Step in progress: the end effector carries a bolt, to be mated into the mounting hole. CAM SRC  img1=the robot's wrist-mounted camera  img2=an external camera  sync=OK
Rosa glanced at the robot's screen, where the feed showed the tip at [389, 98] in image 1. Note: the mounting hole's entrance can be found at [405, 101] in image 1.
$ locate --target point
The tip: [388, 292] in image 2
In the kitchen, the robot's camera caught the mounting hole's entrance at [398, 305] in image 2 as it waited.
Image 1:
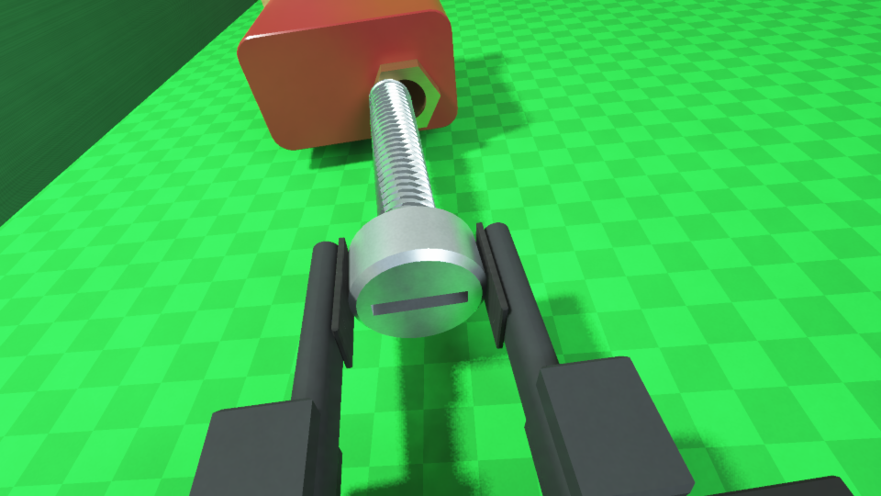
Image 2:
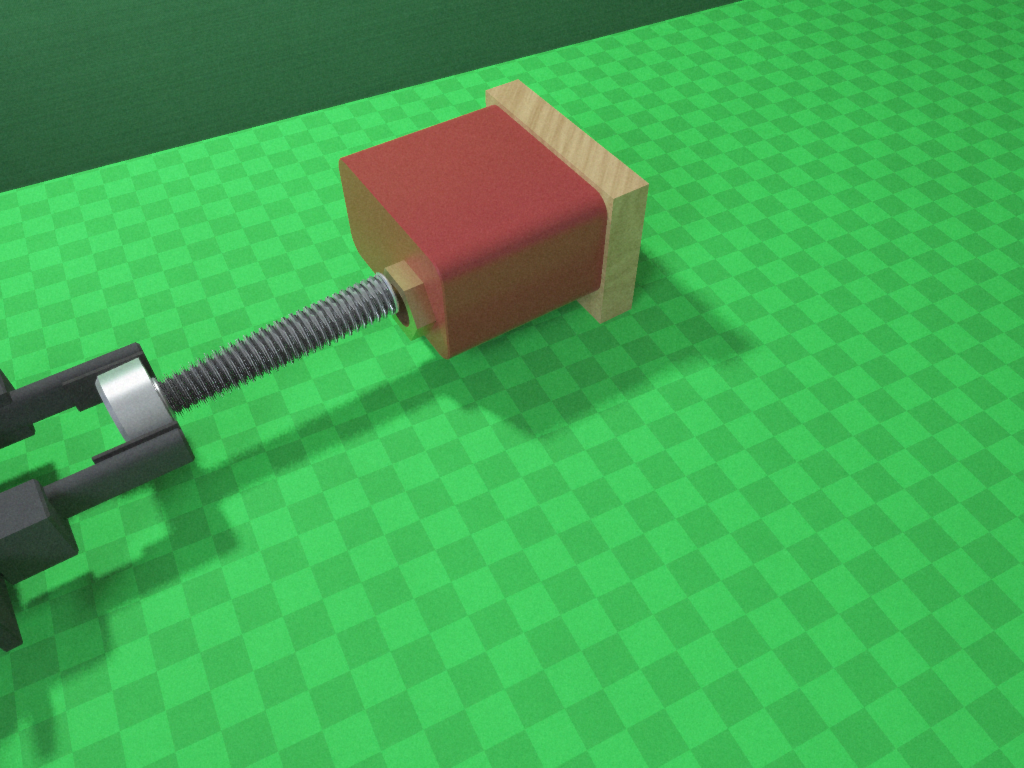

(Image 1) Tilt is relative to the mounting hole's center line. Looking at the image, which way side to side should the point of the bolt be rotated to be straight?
Right
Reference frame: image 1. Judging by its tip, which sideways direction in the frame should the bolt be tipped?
Right
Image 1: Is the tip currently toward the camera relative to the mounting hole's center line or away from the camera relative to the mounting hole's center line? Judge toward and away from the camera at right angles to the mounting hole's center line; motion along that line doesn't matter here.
toward
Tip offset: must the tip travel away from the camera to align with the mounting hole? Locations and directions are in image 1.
yes
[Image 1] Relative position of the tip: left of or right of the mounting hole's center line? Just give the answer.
left
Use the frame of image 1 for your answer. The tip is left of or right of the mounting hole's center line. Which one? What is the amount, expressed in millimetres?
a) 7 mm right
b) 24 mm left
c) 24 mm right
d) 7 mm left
d
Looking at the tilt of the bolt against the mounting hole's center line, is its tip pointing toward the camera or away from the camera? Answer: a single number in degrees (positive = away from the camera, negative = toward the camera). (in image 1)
-2
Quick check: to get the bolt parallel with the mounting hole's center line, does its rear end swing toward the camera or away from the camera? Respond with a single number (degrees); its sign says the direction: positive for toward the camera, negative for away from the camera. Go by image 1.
2
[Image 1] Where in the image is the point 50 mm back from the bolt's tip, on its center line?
[398, 157]
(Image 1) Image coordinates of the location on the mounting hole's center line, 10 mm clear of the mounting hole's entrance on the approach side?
[406, 110]
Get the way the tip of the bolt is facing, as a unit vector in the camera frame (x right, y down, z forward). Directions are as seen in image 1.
[-0.16, -0.71, 0.68]
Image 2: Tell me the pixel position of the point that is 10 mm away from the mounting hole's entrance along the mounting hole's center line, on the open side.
[377, 314]
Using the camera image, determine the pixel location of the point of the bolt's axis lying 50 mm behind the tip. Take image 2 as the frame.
[283, 342]
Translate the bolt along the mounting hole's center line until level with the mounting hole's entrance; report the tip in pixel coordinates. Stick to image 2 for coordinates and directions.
[390, 291]
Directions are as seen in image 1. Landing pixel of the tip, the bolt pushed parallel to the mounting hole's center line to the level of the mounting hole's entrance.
[389, 98]
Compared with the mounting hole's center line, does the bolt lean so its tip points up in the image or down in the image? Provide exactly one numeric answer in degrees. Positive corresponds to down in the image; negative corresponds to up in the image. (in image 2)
-3
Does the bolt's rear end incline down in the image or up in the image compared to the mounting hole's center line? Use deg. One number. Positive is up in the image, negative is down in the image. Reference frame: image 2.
-3
